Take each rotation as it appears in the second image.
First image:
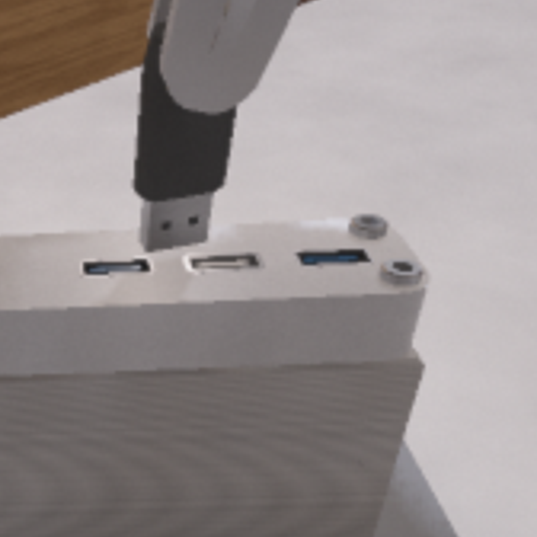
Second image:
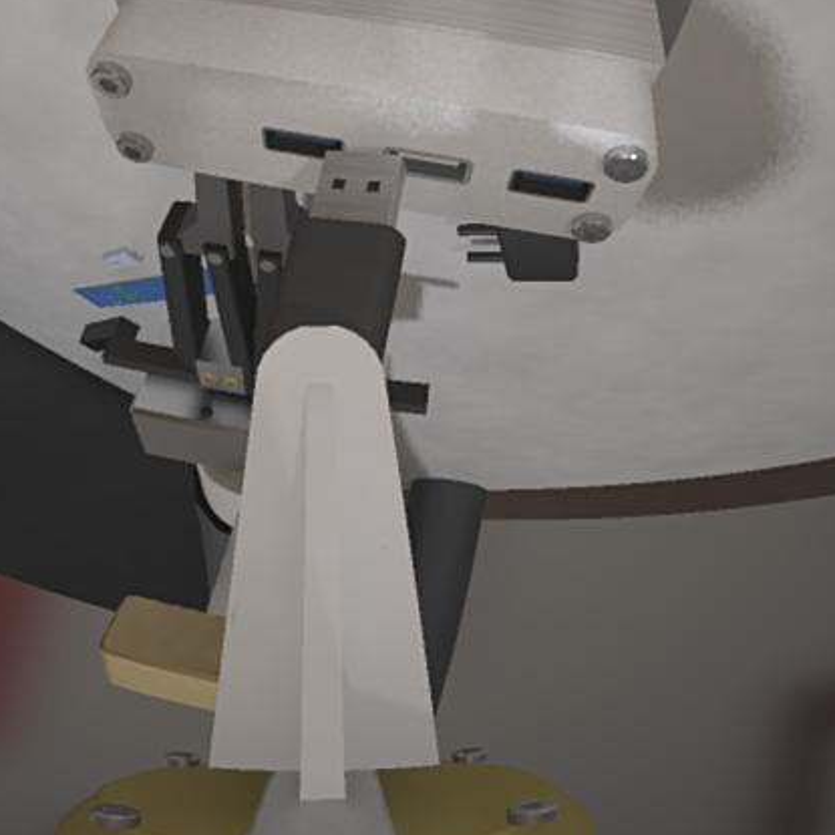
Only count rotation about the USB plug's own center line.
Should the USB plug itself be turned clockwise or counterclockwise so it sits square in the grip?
clockwise
